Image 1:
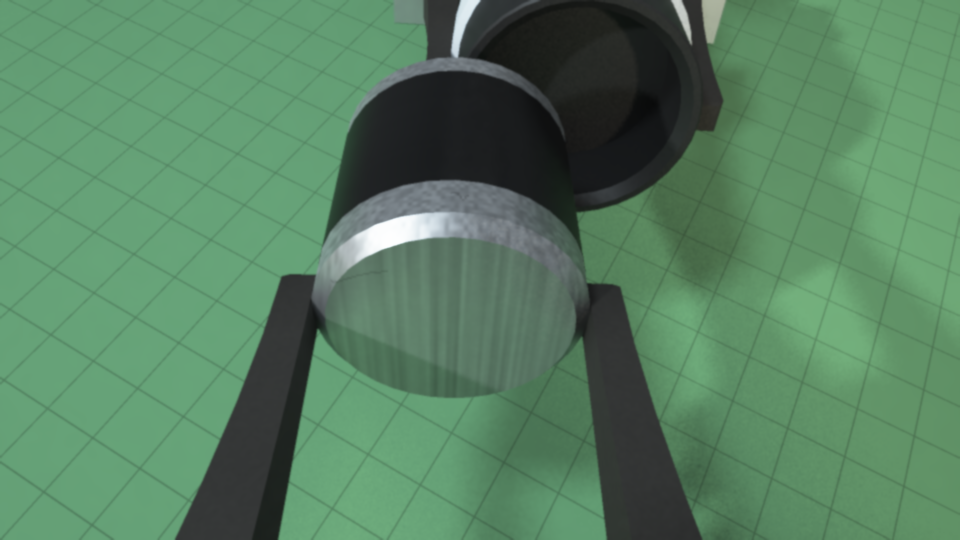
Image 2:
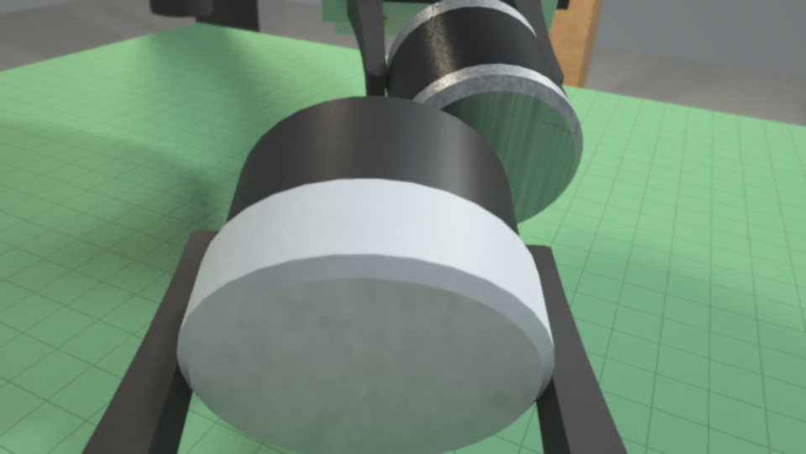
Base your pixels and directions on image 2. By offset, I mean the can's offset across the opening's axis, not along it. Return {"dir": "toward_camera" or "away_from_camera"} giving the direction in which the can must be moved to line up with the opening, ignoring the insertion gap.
{"dir": "toward_camera"}
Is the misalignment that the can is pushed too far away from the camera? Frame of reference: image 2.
Yes
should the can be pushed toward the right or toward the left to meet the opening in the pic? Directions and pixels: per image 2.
toward the left
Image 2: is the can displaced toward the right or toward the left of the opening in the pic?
toward the right
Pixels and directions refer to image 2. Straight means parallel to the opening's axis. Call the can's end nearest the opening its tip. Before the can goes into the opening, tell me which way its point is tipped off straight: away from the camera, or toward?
Toward
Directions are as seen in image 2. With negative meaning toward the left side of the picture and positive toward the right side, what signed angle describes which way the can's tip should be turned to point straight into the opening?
-3°
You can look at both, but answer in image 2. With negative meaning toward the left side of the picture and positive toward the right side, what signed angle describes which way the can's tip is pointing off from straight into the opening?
+3°
